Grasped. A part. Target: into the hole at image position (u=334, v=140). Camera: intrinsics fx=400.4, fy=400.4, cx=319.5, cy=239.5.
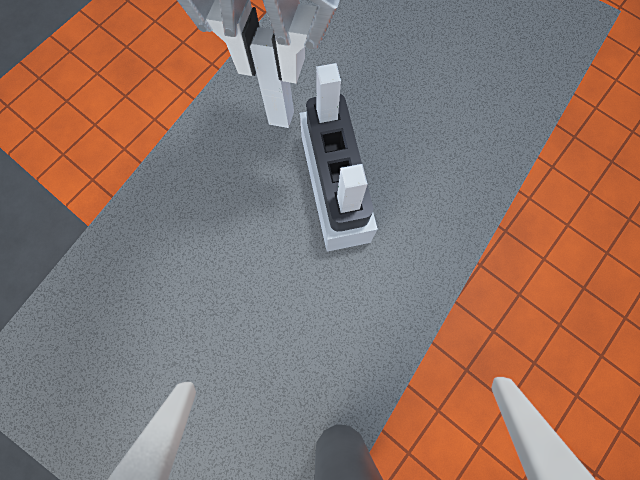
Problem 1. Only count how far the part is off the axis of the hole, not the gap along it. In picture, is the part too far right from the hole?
No

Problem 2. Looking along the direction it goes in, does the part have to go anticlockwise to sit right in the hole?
Yes

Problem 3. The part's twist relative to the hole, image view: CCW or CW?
CW

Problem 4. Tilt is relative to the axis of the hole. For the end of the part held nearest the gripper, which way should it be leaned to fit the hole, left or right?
right

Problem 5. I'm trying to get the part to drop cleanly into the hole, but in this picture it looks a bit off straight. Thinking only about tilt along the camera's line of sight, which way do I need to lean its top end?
Toward the camera
